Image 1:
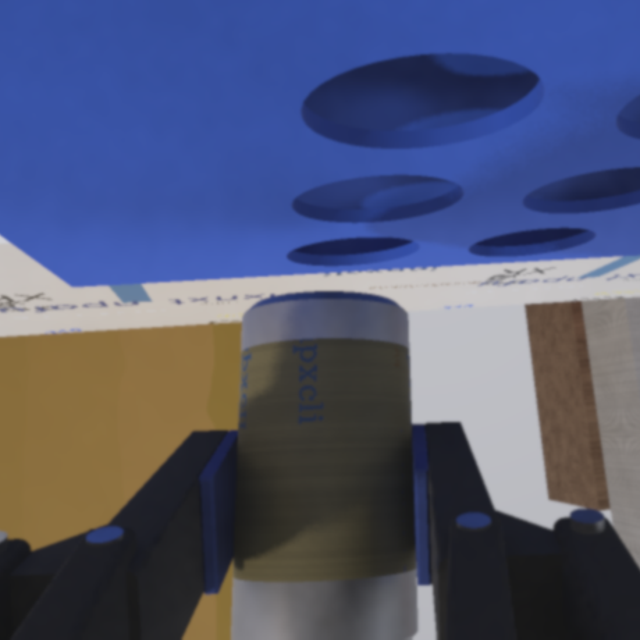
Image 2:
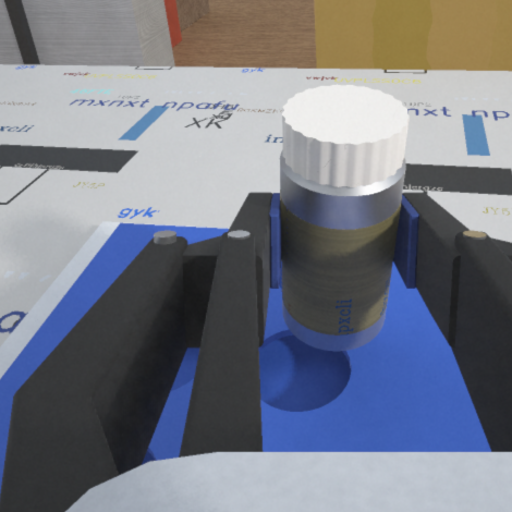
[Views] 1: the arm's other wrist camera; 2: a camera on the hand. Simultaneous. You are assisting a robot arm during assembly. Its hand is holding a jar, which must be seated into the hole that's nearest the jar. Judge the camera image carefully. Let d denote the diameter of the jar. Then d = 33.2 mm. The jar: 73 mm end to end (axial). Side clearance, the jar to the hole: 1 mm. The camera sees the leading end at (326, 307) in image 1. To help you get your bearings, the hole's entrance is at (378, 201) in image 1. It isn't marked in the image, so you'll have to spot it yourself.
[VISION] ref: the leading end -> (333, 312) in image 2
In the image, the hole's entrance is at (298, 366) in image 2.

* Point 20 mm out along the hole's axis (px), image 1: (386, 297)
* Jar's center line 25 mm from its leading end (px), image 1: (326, 435)
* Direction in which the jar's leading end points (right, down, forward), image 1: [-0.04, -0.95, 0.31]
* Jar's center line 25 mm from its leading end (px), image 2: (336, 255)
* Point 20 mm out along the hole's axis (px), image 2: (295, 323)
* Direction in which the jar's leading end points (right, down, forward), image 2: [0.00, 0.83, 0.56]
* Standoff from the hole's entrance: 20.5 mm
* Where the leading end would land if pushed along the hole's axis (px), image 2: (334, 357)
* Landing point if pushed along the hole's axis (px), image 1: (320, 210)
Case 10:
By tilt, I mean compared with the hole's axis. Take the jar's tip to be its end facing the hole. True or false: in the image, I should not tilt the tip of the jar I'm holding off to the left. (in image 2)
True
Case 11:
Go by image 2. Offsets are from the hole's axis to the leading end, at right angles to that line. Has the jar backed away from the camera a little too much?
Yes
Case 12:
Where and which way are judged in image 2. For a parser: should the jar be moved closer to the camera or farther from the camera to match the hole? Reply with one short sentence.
It should be moved closer to the camera.
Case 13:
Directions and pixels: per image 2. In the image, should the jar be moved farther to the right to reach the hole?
No
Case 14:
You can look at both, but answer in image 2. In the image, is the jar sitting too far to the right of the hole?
Yes
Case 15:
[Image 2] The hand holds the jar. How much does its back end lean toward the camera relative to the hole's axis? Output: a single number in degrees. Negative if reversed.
5
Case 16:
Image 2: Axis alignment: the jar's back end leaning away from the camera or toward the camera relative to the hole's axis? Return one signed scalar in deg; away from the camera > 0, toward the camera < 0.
-5
